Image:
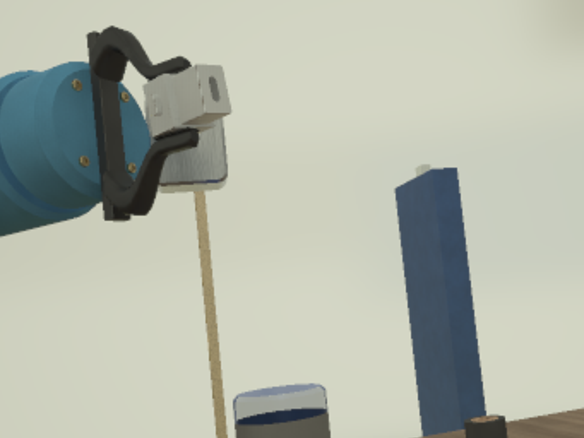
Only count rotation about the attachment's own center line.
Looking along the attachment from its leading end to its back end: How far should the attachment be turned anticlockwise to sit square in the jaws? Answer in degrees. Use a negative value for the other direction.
-7
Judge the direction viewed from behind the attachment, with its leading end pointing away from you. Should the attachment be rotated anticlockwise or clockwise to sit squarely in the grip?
Anticlockwise
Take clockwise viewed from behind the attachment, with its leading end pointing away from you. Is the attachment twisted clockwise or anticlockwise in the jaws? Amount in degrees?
Clockwise, 7°
